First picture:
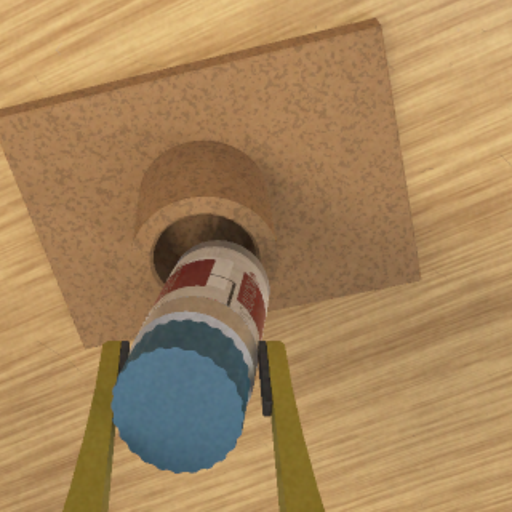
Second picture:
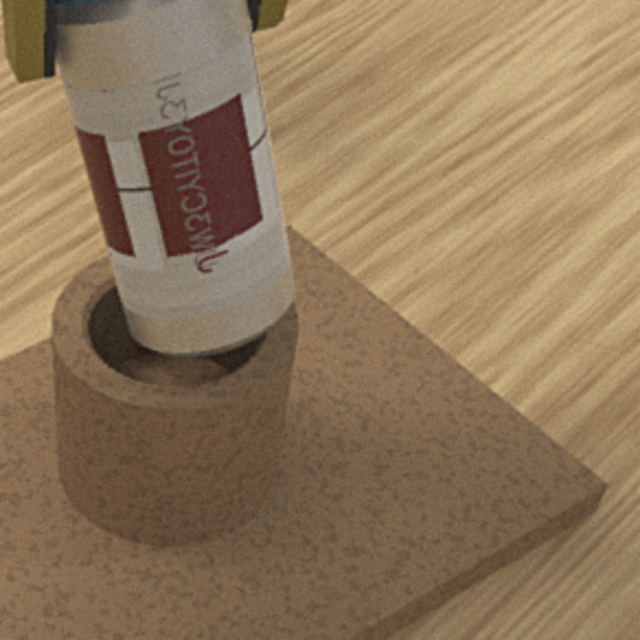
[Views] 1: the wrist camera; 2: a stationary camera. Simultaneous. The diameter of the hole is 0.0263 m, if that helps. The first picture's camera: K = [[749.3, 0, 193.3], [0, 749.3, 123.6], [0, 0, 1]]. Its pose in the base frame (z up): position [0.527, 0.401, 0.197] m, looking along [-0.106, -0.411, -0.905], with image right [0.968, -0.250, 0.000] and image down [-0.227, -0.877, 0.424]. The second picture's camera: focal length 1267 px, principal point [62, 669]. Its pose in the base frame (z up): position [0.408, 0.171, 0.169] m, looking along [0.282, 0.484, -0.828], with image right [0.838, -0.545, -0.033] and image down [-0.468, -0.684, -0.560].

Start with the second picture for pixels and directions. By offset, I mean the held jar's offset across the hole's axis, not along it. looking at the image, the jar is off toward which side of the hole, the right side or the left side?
the right side

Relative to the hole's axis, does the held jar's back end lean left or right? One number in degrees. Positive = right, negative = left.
-15

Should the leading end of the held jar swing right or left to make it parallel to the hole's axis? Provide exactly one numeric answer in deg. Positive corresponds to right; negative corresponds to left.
-15

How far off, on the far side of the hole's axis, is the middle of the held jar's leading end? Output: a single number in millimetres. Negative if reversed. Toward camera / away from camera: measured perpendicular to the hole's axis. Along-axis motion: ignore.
-3

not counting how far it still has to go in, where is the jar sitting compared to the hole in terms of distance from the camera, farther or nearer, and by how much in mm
nearer, 3 mm

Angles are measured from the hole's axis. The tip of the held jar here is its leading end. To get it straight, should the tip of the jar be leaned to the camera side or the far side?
Lean it 11° to the far side.

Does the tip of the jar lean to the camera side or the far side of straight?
It leans to the camera side, by 11°.
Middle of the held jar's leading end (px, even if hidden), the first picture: [220, 285]
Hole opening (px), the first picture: [204, 260]
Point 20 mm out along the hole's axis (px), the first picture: [205, 311]
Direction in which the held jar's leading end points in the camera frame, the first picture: [0.16, -0.15, 0.98]
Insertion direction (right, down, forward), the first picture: [0.00, -0.42, 0.91]
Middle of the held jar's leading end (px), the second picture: [213, 317]
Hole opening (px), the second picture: [174, 321]
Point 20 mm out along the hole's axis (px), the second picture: [180, 207]
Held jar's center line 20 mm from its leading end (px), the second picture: [185, 189]
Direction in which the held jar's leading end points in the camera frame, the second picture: [0.27, 0.70, 0.66]
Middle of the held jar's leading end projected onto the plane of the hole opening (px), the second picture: [211, 336]
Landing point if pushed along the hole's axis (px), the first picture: [220, 276]

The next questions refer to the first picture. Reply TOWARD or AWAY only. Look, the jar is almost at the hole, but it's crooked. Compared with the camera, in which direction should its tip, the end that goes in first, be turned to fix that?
TOWARD

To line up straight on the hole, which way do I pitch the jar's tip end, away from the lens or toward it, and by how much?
Toward the lens, 17°
